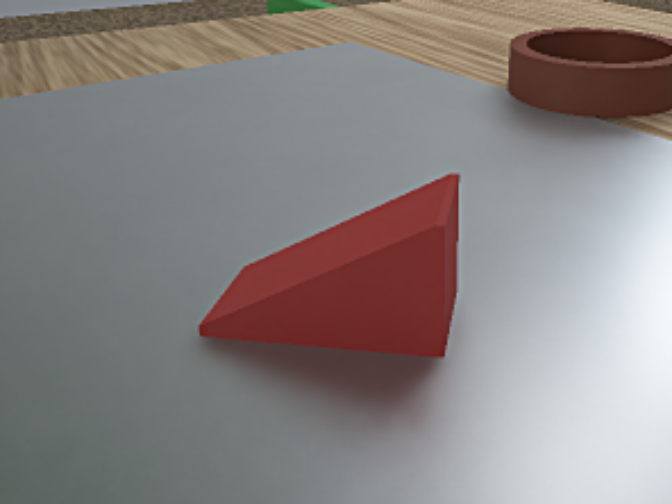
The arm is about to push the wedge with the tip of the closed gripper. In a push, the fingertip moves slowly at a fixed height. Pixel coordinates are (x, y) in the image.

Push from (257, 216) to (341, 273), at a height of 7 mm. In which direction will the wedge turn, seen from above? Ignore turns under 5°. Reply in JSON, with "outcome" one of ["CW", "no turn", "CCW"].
{"outcome": "CCW"}
